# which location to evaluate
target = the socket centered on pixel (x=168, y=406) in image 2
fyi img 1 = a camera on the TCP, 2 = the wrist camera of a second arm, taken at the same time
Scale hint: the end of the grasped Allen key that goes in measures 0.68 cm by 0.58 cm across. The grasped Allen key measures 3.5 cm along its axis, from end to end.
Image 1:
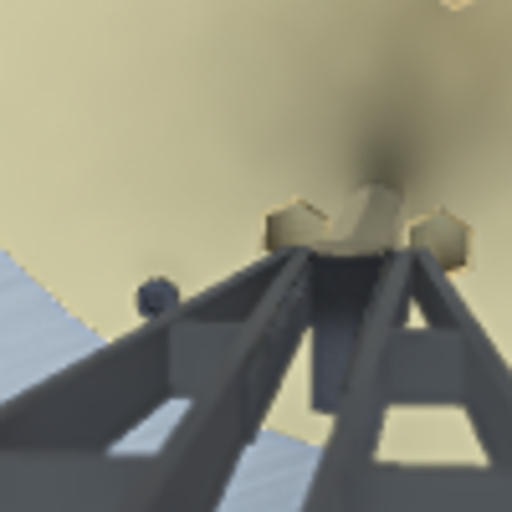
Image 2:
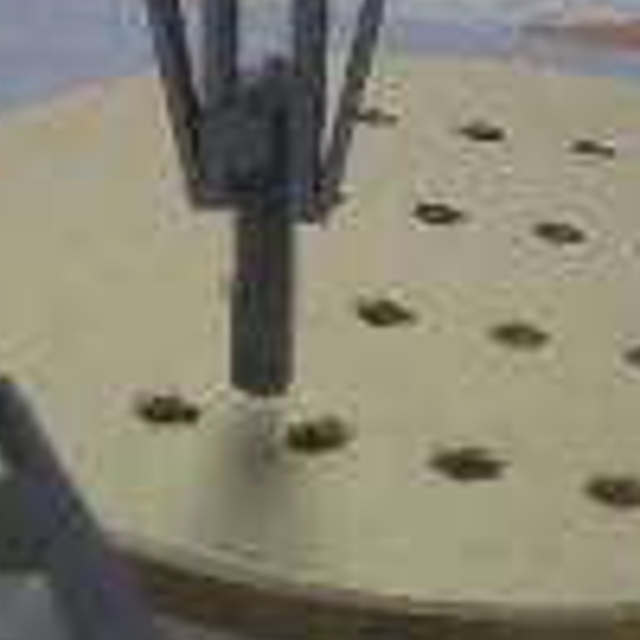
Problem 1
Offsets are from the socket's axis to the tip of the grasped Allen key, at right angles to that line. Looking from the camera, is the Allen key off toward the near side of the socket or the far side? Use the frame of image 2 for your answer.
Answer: Far side

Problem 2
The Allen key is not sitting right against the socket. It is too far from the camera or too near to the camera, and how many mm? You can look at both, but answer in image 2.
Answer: Too far from the camera, by 1.1 mm.

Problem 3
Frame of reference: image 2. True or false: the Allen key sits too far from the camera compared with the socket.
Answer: True

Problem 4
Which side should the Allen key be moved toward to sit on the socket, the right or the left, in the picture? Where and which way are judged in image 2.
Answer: left

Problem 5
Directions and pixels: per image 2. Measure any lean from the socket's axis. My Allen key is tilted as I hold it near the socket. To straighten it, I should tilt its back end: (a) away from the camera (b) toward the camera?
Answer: a

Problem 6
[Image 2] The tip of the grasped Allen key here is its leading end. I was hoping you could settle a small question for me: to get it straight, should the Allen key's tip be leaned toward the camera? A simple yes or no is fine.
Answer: Yes

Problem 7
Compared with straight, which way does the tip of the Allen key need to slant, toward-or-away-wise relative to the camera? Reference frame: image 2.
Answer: Toward the camera
